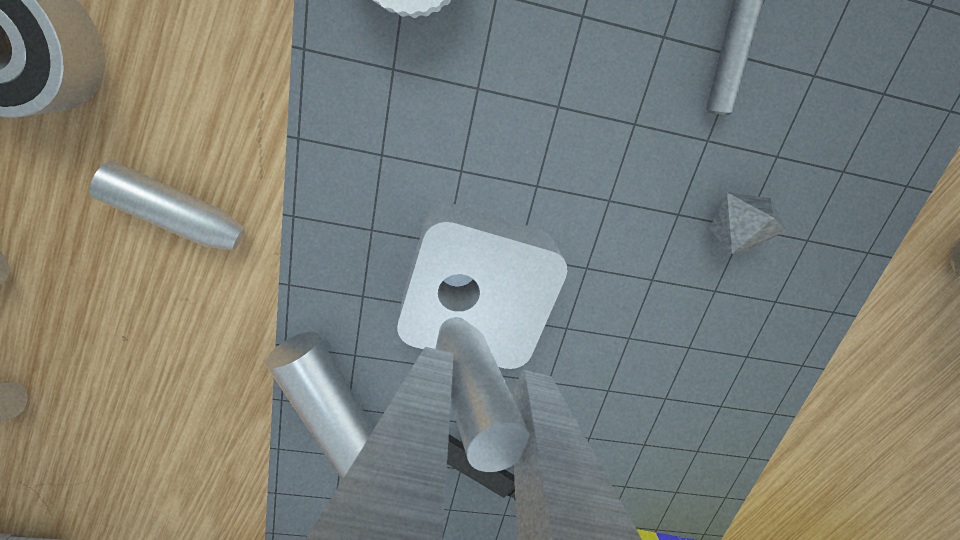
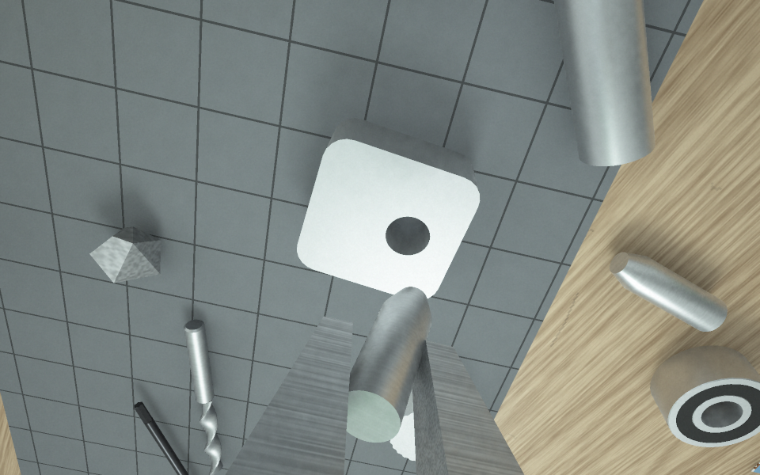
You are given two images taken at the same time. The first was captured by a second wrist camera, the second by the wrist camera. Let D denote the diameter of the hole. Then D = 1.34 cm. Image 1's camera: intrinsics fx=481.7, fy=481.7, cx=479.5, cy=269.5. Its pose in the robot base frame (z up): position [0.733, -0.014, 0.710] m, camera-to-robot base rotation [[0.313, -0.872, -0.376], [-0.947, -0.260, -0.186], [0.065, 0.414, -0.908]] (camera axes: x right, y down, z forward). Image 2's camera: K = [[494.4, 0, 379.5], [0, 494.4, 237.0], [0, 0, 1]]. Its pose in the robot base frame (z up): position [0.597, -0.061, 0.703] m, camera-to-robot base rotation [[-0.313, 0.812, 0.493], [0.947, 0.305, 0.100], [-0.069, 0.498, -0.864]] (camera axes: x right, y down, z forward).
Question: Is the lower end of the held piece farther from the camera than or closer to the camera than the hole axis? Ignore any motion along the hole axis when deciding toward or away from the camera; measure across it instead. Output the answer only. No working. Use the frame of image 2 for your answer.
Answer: Farther
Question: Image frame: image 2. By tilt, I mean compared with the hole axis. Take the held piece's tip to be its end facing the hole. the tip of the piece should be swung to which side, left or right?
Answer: left
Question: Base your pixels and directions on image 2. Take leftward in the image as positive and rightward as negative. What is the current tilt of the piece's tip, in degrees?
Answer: -11°
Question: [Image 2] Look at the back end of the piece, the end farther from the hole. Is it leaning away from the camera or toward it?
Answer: Toward it
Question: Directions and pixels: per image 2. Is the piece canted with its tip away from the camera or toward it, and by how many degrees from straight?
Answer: Tip away from the camera, 3°
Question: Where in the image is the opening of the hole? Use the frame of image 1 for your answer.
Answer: (458, 293)
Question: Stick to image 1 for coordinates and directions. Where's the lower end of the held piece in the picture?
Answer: (454, 329)
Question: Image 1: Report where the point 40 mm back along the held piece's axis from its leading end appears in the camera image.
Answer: (498, 446)
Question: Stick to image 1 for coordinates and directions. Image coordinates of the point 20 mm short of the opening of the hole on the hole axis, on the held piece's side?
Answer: (460, 326)
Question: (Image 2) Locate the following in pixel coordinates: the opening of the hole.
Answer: (407, 236)
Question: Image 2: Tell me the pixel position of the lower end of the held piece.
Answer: (412, 299)
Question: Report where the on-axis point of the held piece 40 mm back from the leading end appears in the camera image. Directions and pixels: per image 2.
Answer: (367, 415)
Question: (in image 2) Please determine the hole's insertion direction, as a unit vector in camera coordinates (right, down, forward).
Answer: [0.07, -0.50, 0.86]
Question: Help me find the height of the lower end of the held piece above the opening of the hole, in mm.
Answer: 27.1 mm
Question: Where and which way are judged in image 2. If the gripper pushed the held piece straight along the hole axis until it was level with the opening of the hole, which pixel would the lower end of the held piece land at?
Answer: (413, 245)
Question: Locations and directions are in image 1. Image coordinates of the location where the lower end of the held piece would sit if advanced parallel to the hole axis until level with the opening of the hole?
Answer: (452, 284)
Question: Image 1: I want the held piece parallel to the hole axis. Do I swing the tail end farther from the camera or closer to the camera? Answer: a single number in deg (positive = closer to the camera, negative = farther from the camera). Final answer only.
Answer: 4
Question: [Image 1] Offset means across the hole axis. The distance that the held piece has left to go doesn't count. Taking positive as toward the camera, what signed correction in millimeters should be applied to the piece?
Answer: -3.2 mm
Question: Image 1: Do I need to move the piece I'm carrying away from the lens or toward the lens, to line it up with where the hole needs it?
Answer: I need to move it away from the lens.
